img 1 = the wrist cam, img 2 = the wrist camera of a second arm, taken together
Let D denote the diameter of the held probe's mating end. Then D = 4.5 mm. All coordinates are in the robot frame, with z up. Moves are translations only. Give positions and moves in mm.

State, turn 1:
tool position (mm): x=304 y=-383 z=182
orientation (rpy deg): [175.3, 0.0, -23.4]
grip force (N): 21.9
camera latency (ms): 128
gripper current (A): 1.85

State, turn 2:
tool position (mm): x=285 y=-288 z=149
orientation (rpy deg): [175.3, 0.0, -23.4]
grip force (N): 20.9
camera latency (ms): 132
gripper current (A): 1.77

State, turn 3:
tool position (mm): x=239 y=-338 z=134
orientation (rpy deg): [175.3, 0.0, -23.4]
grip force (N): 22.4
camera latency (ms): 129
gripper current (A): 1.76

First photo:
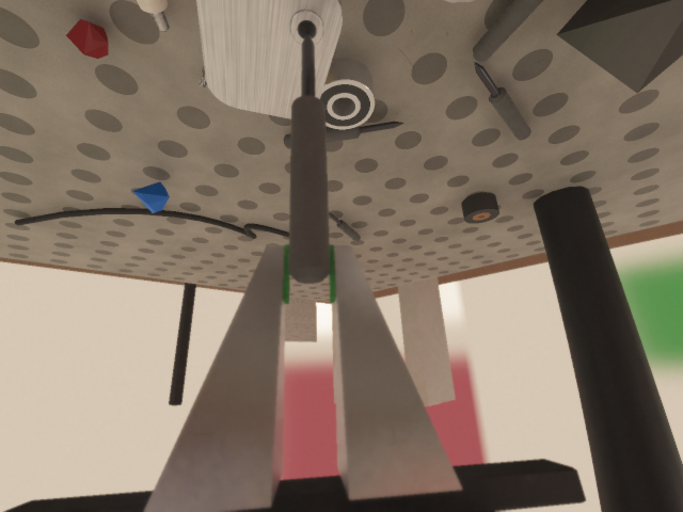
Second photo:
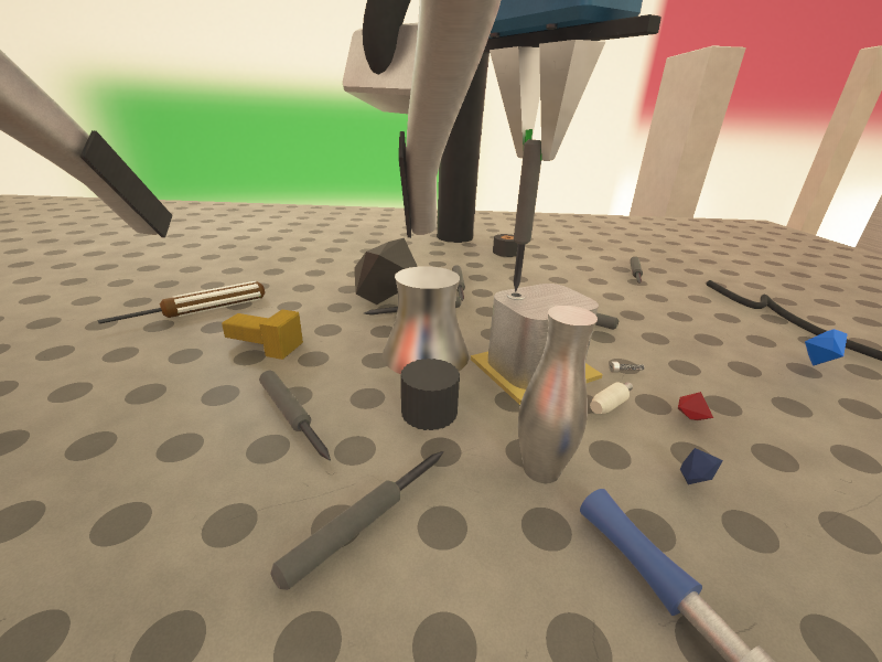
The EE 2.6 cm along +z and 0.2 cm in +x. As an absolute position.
x=241 y=-338 z=160
